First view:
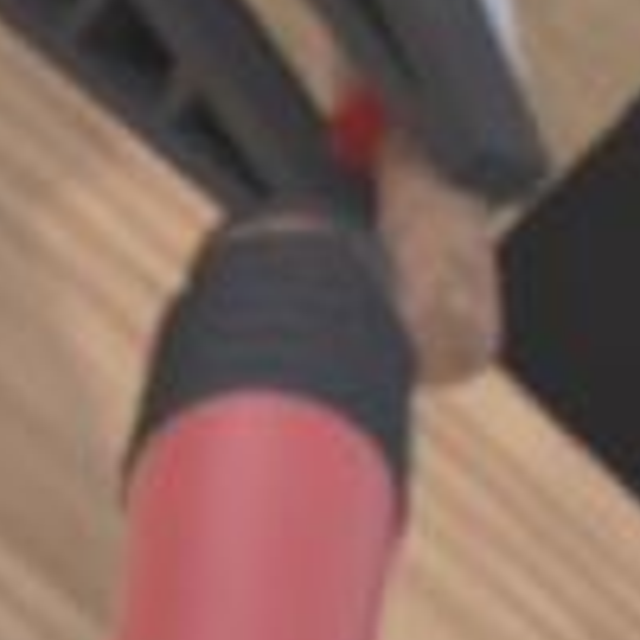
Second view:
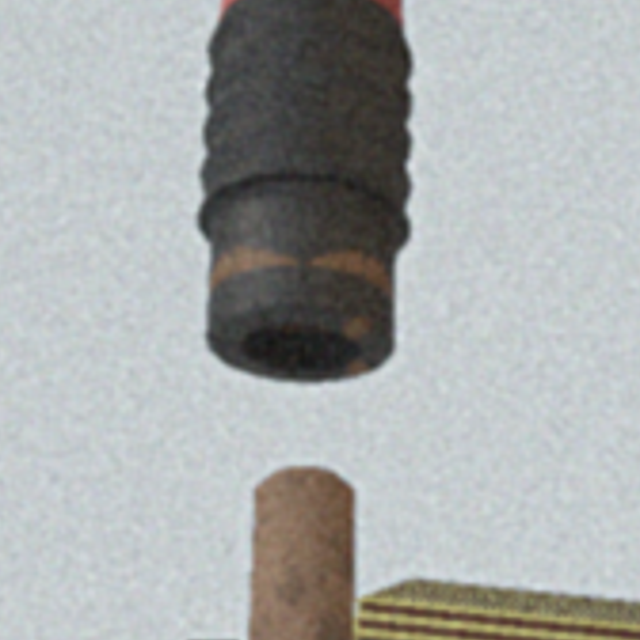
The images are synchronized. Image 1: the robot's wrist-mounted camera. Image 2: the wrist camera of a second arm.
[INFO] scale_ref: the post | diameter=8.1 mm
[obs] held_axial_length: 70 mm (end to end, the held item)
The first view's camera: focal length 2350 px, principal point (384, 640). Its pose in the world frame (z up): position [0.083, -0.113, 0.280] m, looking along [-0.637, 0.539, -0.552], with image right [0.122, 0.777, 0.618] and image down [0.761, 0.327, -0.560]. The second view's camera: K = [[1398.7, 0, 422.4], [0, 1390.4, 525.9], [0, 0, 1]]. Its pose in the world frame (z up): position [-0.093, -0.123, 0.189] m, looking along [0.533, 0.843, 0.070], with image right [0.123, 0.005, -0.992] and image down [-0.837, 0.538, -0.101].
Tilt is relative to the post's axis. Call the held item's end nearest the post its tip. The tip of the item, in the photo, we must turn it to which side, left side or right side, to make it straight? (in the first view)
left
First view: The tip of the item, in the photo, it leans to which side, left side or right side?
right
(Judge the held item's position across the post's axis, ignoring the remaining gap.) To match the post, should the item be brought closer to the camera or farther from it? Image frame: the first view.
Farther
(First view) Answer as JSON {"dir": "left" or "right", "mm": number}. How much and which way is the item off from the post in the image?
{"dir": "left", "mm": 10}
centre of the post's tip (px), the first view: (441, 344)
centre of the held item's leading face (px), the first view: (293, 295)
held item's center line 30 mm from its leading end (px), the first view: (257, 551)
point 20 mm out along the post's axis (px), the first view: (451, 506)
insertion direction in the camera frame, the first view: [-0.01, -0.59, 0.81]
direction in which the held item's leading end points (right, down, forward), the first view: [0.03, -0.58, 0.82]
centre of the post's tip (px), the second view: (306, 478)
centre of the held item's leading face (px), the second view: (300, 349)
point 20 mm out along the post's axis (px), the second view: (312, 257)
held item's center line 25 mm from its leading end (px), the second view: (311, 53)
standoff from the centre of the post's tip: 6 mm
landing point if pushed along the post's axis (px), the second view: (298, 419)
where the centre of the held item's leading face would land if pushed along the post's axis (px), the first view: (295, 255)
